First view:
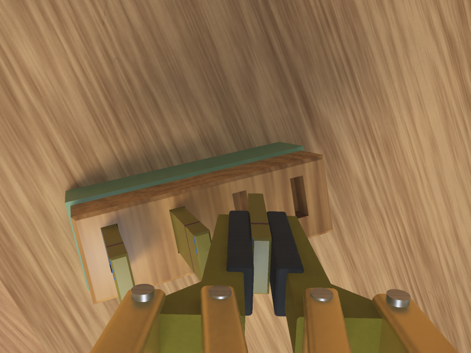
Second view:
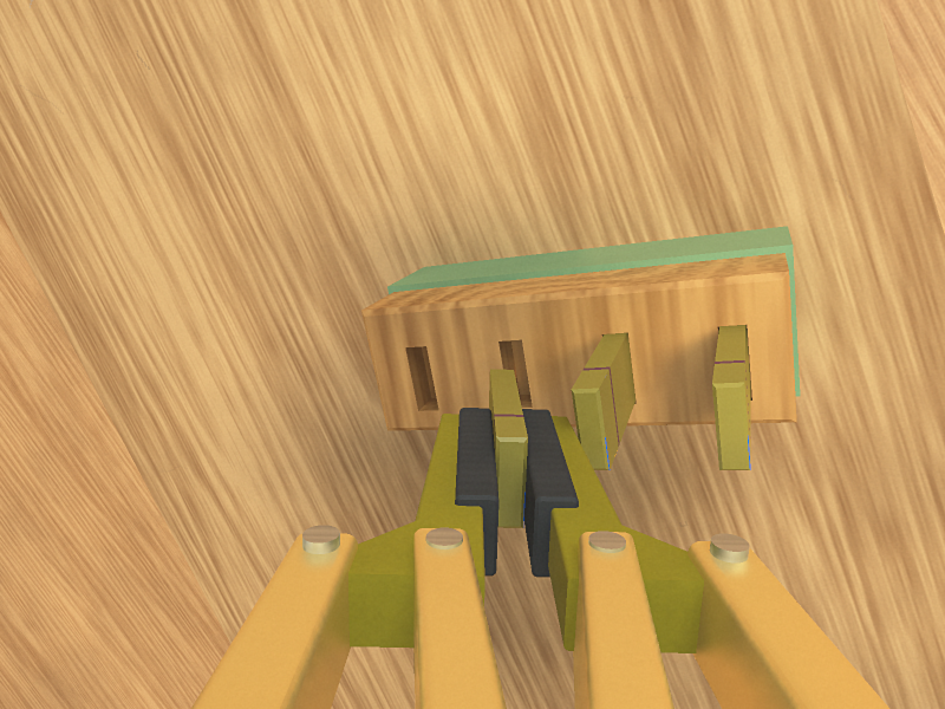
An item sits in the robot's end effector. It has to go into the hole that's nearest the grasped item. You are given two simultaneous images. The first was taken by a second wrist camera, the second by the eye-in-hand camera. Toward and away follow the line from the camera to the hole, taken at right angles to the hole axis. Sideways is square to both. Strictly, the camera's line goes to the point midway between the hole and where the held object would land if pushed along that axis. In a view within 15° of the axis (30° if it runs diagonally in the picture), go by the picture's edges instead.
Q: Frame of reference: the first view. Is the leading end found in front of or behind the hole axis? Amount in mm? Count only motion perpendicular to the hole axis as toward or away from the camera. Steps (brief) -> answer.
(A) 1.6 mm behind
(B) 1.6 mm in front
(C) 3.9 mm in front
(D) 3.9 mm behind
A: The first view: leading end at (254, 214), hole at (242, 212)
The second view: leading end at (500, 404), hole at (515, 374)
Let g be the gap along the axis, d the offset away from the first view's camera, and s the offset downward in the first view
s ≈ -1.6 mm
In the first view it looks 3.9 mm out along the axis: 0.41 g + 0.91 d + 0.01 s = 3.9
In the second view it looks 1.6 mm across the axis (right is positive): -1.0 d - 0.03 s = 1.6
Solving: g = 13.0 mm, d = -1.6 mm
Answer: B
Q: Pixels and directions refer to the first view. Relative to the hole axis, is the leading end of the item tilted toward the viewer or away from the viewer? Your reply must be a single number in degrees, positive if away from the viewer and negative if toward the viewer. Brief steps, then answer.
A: Leading end at (254, 214)
30 mm back along its center line: (258, 248)
If it were straight, that would be at (292, 237)
The difference has a component of 20.4 px toward the viewer
At about 2.98 px/mm, that's 20.4 / 2.98 = 6.8 mm
Its back end leans asin(6.8 / 30) = 13° that way, so its leading end points away from the viewer
Answer: 13
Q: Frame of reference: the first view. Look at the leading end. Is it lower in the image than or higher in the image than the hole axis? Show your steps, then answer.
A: Leading end at (254, 214), hole at (242, 212)
Gap along the axis ≈ 12.9 mm
Pushed straight in, it lands at (242, 207)
Its miss has a component of 4.3 px toward the top of the picture
Scale that way ≈ 2.61 px/mm
Offset = 4.3 / 2.61 = 1.6 mm
Answer: higher
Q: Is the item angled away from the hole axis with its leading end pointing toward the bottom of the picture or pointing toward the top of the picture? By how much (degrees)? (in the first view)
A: 15° up
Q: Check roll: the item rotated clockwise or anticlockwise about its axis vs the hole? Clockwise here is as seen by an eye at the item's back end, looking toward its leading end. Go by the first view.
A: clockwise
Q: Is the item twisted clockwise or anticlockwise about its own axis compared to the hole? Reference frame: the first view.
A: clockwise
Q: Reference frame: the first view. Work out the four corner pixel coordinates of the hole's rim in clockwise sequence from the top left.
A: (232, 193), (246, 190), (253, 231), (239, 235)
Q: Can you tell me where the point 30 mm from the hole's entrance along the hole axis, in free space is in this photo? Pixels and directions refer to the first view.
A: (275, 233)
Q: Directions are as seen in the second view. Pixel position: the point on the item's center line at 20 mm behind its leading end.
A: (504, 436)
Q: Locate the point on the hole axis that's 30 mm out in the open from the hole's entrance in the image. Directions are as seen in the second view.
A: (473, 425)
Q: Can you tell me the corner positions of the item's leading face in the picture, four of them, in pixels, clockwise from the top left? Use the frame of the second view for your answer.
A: (492, 371), (510, 371), (508, 436), (490, 436)
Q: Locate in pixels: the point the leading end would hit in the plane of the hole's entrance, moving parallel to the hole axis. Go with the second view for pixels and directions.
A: (516, 383)
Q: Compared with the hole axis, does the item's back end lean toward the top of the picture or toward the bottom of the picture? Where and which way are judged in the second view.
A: up
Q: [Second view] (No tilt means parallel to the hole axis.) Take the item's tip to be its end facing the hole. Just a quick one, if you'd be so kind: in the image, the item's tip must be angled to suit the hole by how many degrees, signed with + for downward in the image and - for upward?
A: -5°
